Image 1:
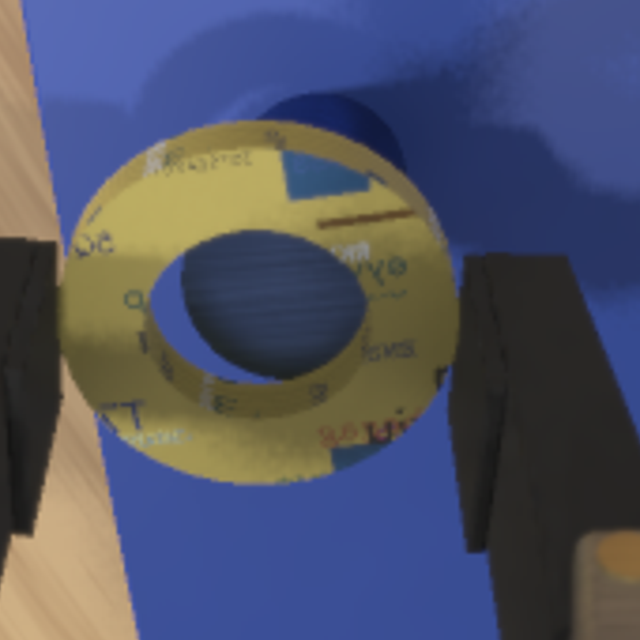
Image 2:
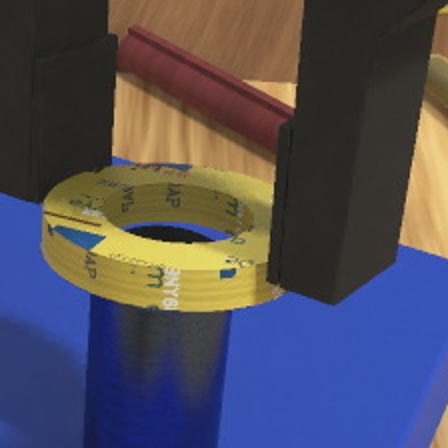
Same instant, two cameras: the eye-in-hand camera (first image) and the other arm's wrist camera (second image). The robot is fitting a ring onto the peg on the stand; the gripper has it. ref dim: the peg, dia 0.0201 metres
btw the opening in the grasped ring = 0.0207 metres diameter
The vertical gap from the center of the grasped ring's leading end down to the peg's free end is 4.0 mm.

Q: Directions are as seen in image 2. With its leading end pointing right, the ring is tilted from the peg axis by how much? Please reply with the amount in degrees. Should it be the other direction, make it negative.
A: +1

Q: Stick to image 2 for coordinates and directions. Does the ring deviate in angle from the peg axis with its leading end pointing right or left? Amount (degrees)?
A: right, 1 deg

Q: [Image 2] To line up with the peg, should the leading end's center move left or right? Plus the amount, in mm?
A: left, 1 mm

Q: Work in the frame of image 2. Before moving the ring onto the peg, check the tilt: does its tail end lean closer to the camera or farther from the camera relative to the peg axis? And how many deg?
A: farther, 12 deg

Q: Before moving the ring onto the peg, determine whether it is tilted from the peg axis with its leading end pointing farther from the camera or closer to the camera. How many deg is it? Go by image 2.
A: closer, 12 deg

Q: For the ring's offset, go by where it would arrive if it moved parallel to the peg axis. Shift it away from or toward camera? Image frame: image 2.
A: Away
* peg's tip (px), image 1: (283, 285)
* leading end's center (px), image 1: (259, 293)
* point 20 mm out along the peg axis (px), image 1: (254, 370)
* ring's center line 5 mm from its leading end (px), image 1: (257, 322)
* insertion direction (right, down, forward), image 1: [0.18, -0.17, 0.97]
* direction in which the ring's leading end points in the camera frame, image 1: [0.06, -0.34, 0.94]
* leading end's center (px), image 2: (174, 251)
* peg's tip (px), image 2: (163, 267)
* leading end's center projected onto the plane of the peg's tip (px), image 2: (172, 275)
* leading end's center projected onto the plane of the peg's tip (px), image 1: (264, 278)
